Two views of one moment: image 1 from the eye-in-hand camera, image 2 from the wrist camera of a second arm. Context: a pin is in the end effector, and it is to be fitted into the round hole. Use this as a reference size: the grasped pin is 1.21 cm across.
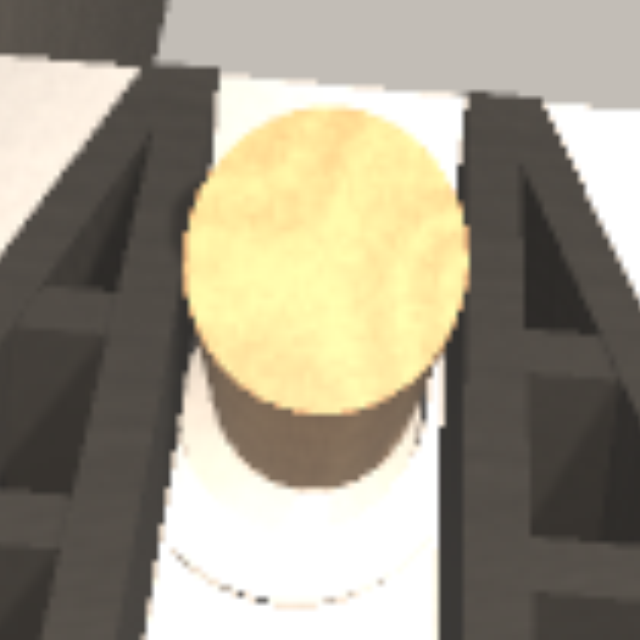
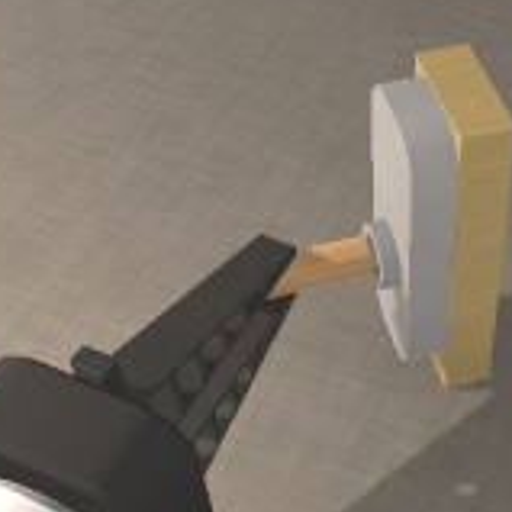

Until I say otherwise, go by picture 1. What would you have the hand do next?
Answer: It's lined up and straight, so slide it straight in.
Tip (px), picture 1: [315, 370]
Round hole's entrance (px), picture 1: [301, 387]
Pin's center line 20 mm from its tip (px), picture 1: [320, 323]
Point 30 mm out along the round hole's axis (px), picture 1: [305, 315]
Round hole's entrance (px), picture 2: [372, 256]
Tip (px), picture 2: [367, 254]
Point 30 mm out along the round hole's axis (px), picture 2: [278, 279]
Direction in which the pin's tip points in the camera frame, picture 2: [0.94, -0.24, 0.24]
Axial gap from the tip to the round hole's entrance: 1.6 mm
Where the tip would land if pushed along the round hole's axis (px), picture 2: [371, 253]
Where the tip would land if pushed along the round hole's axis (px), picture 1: [315, 373]
